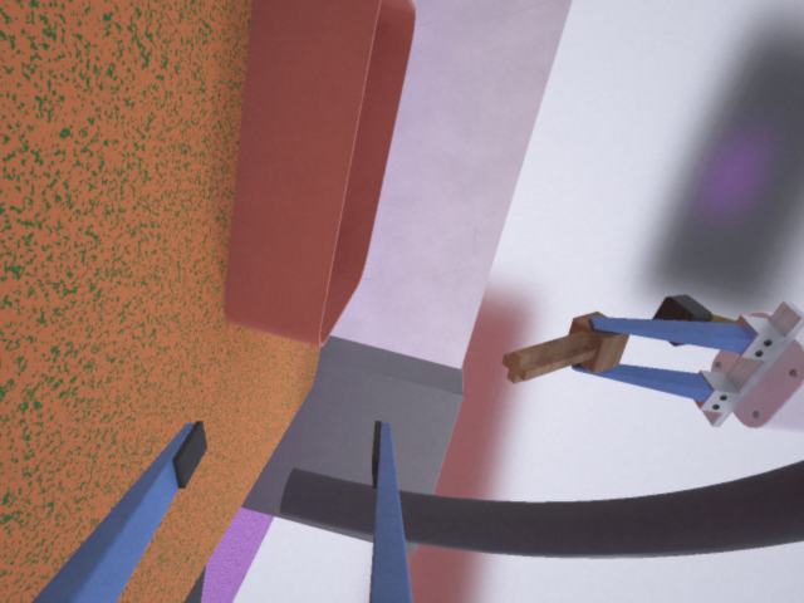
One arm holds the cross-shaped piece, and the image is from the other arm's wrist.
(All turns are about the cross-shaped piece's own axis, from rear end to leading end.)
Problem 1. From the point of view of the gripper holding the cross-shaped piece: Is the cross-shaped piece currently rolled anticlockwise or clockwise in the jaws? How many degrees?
9° clockwise
